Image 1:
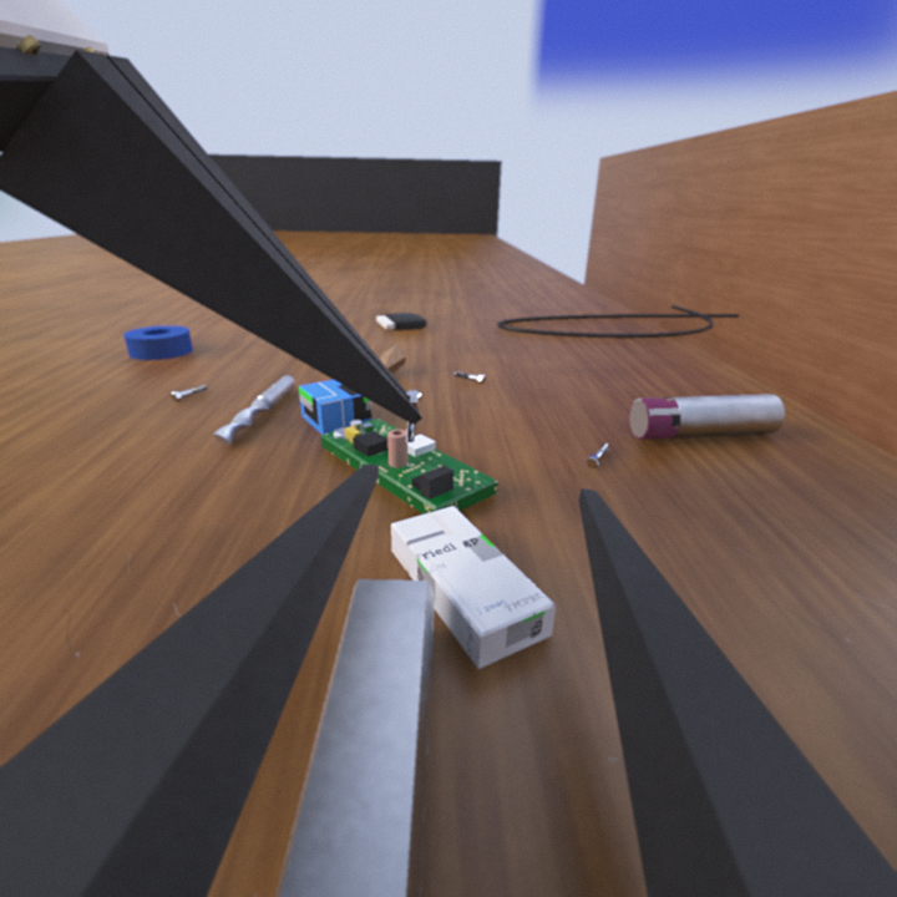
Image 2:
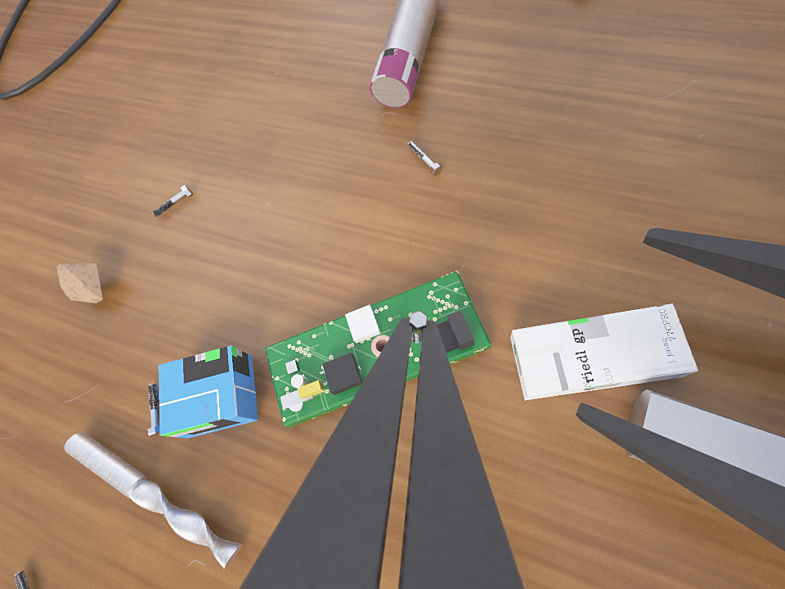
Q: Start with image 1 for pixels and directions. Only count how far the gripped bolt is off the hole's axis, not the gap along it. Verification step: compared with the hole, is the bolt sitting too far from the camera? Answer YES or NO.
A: NO

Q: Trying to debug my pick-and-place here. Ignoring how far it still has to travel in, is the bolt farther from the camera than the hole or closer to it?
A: Closer

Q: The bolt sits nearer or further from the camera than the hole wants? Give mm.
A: Nearer, 10.3 mm.

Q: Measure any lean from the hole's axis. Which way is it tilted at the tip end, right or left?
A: left

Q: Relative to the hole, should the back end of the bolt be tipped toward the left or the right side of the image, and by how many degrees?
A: Toward the left side, 4 degrees

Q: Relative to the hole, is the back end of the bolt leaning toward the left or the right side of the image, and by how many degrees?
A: Toward the right side, 4 degrees

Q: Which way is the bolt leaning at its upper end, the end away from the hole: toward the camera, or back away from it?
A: Toward the camera

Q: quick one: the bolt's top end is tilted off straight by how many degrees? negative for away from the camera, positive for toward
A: +8°

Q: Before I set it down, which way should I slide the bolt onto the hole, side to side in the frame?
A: Left
